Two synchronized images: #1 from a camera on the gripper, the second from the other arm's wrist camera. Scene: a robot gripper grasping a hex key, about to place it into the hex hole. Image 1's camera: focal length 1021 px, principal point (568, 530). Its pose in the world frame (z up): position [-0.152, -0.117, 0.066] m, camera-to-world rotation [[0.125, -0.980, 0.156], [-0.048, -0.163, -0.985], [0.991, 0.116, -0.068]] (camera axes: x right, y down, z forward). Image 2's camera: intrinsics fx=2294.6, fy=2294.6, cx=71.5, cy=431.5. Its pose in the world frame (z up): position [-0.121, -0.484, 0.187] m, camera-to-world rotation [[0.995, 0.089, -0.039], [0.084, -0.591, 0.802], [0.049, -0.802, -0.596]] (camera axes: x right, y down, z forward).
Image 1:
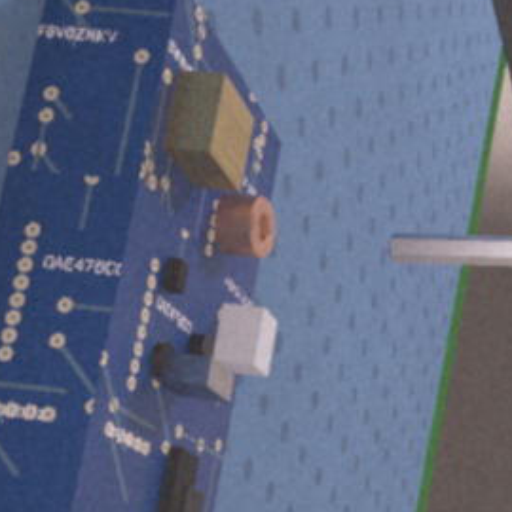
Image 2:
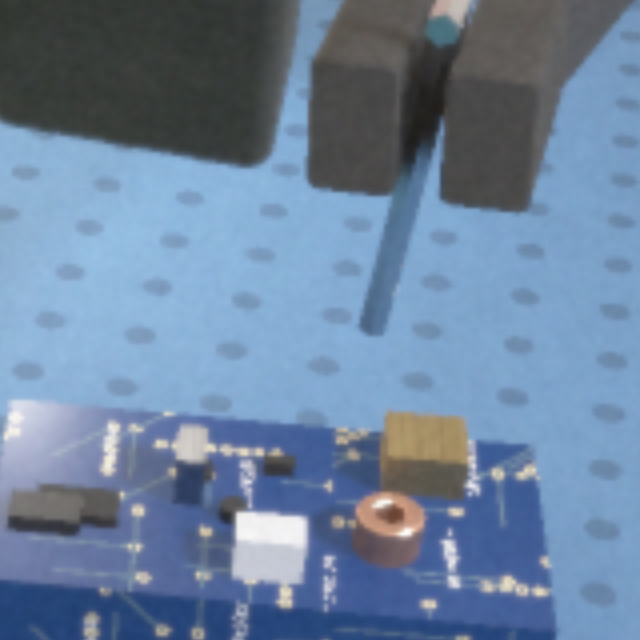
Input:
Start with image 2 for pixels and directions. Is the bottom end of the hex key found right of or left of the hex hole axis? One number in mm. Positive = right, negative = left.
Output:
-6.0

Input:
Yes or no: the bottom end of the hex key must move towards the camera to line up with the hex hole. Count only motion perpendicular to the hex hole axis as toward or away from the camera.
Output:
Yes

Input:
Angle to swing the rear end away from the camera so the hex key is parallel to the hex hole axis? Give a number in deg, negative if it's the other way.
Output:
1

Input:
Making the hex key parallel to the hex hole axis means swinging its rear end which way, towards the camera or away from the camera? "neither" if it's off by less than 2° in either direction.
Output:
neither

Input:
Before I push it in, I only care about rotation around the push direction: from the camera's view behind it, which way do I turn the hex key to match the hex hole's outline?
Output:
Counterclockwise

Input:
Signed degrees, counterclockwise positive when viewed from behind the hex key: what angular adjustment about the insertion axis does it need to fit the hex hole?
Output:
+12

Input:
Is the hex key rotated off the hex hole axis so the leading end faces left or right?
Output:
Left

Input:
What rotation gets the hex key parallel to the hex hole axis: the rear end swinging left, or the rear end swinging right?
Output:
Left
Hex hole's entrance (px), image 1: (264, 227)
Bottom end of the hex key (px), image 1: (391, 247)
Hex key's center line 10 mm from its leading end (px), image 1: (465, 249)
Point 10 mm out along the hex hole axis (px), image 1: (332, 234)
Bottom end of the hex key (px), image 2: (371, 329)
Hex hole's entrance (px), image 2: (391, 511)
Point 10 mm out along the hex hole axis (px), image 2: (401, 448)
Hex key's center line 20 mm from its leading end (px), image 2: (407, 193)
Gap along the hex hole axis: 21.5 mm
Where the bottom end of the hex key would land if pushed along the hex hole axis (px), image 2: (351, 466)
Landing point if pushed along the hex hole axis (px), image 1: (236, 232)
